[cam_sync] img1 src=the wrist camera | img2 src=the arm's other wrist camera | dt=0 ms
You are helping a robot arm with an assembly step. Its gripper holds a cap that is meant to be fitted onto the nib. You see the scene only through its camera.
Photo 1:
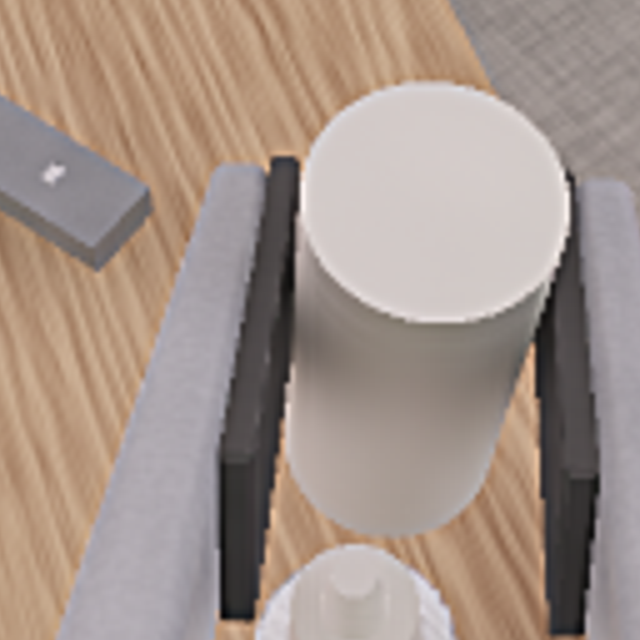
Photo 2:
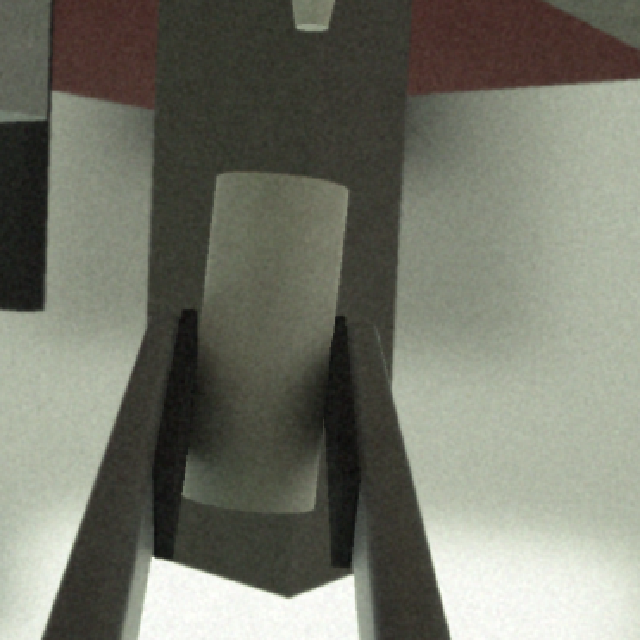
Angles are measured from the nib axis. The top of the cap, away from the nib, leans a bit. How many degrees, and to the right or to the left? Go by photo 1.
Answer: 4° to the right
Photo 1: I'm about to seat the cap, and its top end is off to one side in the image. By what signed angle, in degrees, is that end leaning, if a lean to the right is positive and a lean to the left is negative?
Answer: 4°
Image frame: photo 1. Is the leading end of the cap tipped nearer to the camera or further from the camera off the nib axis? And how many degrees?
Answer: 4 deg further
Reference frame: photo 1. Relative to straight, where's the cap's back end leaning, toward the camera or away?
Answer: It's leaning toward the camera.
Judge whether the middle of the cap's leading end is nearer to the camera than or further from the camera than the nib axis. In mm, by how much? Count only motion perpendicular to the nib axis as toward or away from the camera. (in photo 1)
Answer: 5.0 mm further
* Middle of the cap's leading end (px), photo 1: (388, 437)
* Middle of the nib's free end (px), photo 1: (354, 576)
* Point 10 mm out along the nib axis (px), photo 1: (354, 536)
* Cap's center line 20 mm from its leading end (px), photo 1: (406, 349)
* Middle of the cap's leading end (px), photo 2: (283, 182)
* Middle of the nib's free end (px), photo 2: (311, 27)
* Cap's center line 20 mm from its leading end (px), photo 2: (267, 319)
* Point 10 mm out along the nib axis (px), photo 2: (308, 100)
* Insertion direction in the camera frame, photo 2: [0.04, -1.00, -0.06]
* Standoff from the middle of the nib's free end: 21.3 mm
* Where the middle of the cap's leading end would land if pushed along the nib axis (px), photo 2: (289, 34)
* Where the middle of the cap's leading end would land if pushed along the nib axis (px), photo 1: (386, 529)
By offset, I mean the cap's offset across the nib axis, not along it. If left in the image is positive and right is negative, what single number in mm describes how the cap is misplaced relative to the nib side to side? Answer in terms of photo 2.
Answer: +3.1 mm
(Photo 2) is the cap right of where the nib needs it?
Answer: no
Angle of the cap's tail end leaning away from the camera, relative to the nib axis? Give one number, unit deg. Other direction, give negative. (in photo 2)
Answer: -4
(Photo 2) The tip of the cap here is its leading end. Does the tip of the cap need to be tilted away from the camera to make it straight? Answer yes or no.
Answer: no
